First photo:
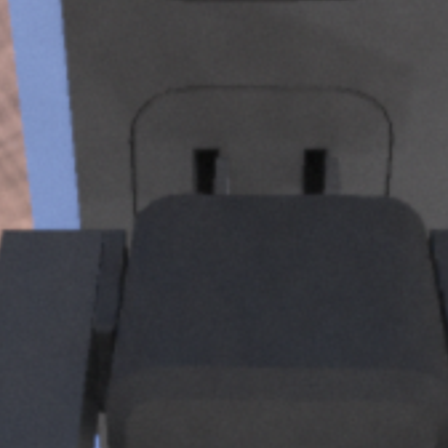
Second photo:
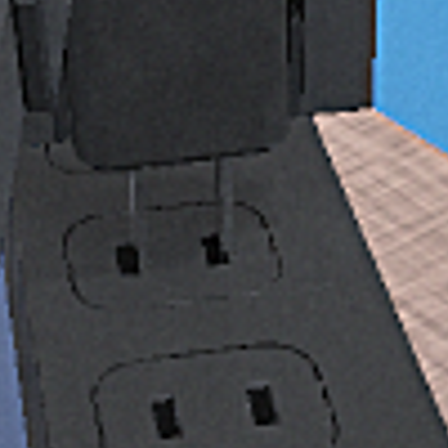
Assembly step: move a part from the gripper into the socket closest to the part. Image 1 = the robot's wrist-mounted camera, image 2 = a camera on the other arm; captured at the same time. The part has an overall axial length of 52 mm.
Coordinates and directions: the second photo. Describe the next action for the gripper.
Tilt the part's tail end 4 deg toward the camera, pivoting on its tip. Shift the part 1.9 mm left. Then guide it straight in.
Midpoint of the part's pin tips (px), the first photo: (277, 179)
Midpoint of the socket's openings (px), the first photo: (260, 177)
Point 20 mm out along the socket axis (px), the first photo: (263, 281)
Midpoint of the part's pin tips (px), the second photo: (183, 249)
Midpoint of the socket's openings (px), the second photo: (171, 253)
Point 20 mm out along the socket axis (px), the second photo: (168, 138)
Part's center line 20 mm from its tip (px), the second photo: (177, 129)
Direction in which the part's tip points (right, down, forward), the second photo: [0.02, 0.92, 0.40]
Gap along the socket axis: 0.5 mm
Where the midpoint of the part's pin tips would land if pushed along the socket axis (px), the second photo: (184, 251)
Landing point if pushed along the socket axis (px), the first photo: (277, 177)
